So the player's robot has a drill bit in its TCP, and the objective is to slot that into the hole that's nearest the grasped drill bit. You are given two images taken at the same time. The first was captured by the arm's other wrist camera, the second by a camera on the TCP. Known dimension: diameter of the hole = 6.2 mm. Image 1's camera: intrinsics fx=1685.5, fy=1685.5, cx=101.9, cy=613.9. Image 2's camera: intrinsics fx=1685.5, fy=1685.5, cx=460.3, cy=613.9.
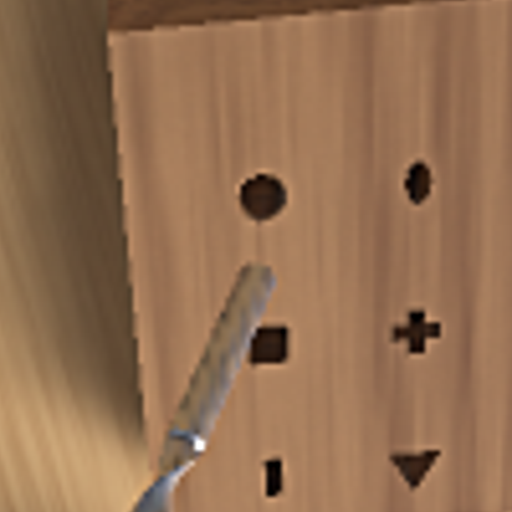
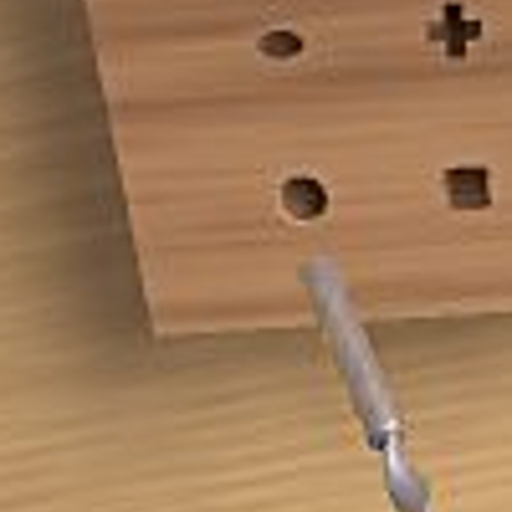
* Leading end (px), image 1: (259, 274)
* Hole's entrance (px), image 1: (261, 197)
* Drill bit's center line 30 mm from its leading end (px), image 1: (181, 450)
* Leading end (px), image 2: (315, 266)
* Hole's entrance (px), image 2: (302, 200)
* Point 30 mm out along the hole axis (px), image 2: (282, 298)
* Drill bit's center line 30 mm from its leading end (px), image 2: (390, 444)
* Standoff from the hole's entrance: 0.0177 m
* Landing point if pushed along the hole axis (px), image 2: (325, 210)
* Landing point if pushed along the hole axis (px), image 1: (250, 218)
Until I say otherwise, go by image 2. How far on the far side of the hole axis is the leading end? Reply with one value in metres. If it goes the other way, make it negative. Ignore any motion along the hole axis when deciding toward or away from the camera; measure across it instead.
0.0008
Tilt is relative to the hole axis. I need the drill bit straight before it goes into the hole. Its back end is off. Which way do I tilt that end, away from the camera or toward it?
Toward the camera.
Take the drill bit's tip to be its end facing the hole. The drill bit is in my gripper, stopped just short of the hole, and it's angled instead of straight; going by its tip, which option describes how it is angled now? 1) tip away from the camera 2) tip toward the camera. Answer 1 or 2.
2
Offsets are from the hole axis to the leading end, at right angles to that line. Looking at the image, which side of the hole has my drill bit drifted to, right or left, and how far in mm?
Right, 3.2 mm
